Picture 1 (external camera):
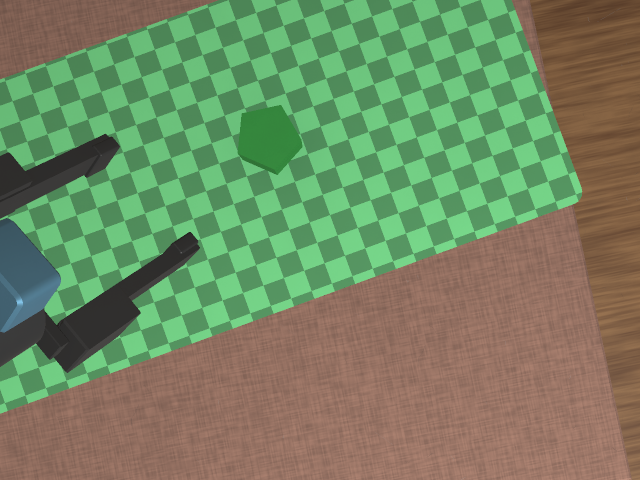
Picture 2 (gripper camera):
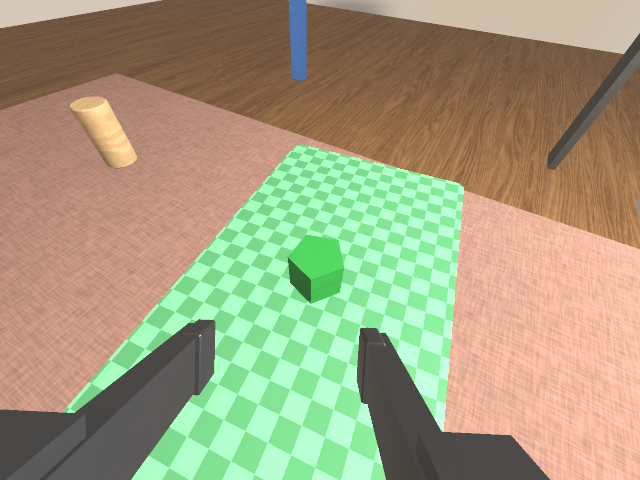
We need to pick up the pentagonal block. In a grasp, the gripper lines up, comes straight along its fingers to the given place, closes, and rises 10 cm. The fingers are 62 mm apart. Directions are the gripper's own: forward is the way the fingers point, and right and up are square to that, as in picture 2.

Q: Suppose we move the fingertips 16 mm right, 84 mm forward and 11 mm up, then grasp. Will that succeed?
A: Yes

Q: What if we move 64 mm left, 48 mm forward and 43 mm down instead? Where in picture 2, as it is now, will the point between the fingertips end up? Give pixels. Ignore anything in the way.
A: (190, 375)

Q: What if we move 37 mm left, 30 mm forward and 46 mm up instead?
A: (227, 237)
